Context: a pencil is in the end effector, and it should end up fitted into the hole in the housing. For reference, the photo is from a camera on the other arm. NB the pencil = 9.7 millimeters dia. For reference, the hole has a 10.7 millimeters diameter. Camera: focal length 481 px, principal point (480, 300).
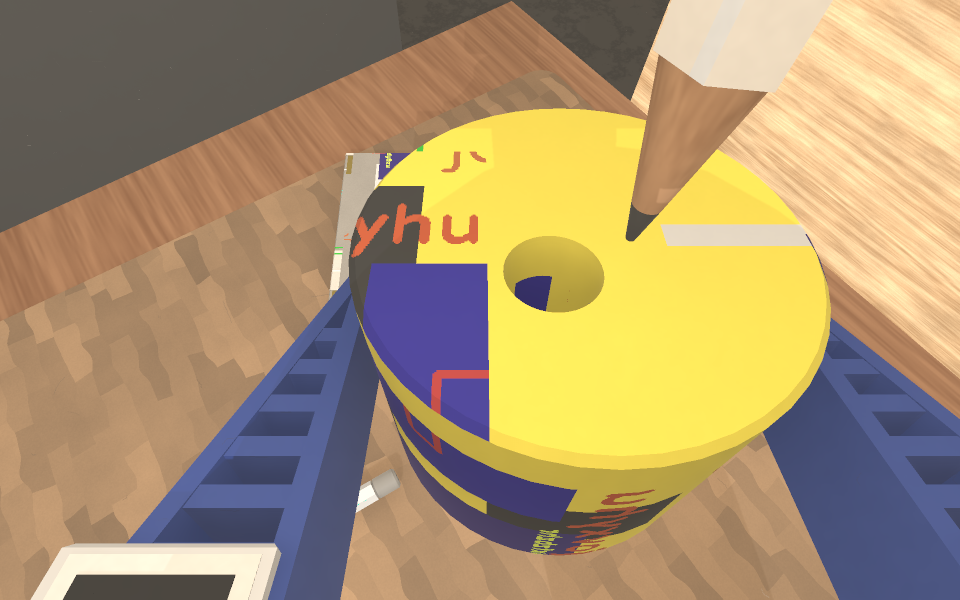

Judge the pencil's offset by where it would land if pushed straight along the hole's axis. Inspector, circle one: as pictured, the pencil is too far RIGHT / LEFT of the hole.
Right
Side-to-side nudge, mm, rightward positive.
-7 mm
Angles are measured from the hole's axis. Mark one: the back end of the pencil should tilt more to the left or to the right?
left
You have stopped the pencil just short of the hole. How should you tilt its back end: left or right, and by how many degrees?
Left, 5°
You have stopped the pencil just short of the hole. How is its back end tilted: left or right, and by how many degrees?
Right, 5°
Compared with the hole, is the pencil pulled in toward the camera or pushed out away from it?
Pushed out
